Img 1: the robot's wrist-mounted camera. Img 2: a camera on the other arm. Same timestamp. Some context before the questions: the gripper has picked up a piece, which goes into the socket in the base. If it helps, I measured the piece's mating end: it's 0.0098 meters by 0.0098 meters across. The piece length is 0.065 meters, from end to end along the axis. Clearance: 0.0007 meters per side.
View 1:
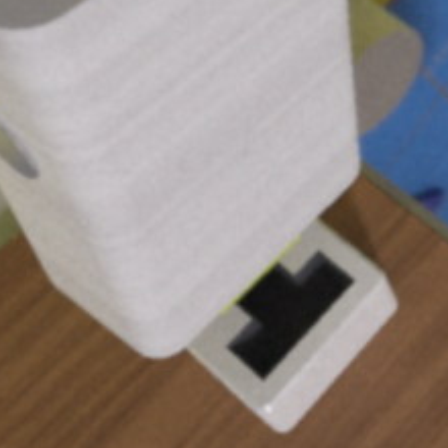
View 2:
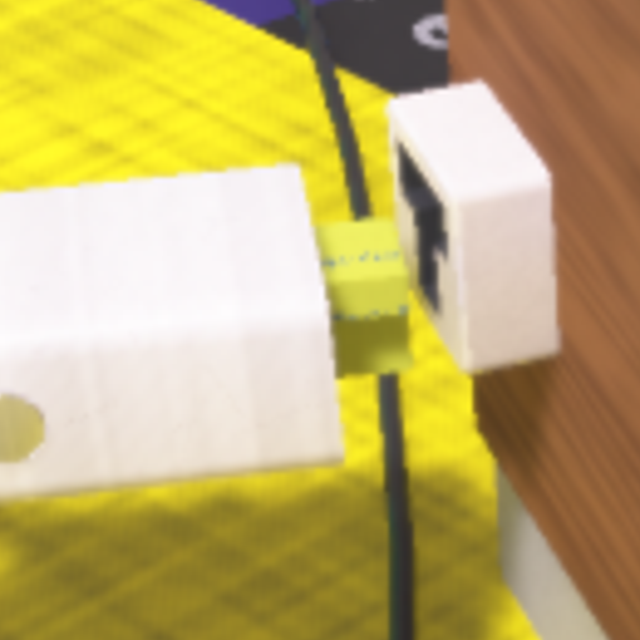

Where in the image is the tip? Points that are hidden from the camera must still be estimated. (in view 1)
(223,250)

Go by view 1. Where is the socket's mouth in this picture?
(267,291)

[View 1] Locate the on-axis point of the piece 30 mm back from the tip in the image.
(164,39)

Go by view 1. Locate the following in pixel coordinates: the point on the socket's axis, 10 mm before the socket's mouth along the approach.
(237,252)

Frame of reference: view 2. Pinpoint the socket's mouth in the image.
(425,238)

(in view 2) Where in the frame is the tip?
(406,303)

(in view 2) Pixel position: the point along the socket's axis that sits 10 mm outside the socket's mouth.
(299,264)

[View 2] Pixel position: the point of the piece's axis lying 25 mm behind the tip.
(80,338)

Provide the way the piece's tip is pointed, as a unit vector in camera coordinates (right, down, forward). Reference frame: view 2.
[0.98, -0.14, 0.15]

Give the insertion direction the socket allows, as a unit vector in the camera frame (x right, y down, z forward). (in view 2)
[0.92, -0.27, 0.29]

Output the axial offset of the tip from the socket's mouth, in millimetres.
2 mm

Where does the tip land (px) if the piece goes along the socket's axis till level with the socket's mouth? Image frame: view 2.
(429,298)

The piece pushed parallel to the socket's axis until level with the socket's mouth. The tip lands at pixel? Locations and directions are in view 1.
(229,257)

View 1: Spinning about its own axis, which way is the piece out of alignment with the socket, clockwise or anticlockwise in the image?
It's out anticlockwise.

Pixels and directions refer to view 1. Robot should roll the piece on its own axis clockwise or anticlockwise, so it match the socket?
clockwise

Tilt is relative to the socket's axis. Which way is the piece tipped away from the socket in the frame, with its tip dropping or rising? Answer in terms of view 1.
dropping

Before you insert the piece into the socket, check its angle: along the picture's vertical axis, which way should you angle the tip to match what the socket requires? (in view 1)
Up

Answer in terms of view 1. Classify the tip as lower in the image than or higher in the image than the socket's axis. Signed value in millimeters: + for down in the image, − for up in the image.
-3

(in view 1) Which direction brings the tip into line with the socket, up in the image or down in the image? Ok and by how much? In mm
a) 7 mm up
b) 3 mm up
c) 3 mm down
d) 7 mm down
c

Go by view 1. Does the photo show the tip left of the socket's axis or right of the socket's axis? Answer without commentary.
Left

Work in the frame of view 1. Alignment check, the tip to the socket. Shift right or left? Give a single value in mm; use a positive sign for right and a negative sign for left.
+4

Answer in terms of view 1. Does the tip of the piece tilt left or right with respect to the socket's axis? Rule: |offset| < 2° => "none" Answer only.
Left

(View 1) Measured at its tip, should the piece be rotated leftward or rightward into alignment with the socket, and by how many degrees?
Rightward, 7°
